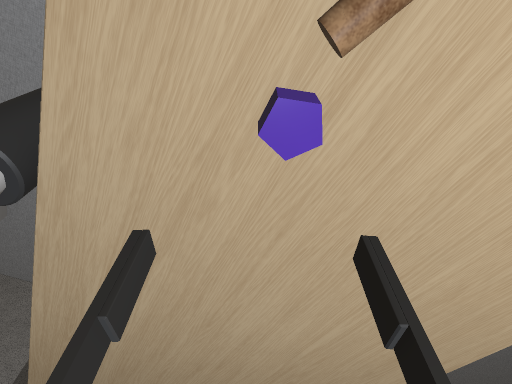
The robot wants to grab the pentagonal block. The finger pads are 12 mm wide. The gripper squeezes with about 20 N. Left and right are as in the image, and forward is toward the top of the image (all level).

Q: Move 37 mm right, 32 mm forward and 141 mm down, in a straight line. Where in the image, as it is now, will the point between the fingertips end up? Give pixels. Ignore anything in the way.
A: (310, 65)

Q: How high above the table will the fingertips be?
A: 36 mm

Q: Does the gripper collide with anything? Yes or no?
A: No

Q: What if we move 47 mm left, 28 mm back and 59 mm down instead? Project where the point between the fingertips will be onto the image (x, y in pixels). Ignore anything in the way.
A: (177, 203)

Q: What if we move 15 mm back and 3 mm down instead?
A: (255, 266)

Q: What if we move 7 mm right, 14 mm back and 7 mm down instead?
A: (272, 256)
